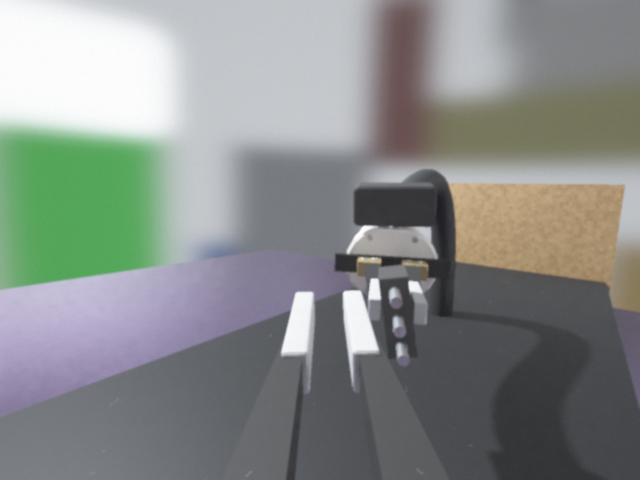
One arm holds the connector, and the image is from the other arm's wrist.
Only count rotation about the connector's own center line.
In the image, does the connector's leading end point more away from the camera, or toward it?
toward

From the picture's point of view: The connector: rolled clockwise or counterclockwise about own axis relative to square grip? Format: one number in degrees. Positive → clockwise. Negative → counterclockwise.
-10.2

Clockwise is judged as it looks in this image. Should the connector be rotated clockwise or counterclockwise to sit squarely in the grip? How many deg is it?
10.2 degrees clockwise

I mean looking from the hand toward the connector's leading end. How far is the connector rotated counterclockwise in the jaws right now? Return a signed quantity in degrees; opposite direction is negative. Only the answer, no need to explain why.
-10.2
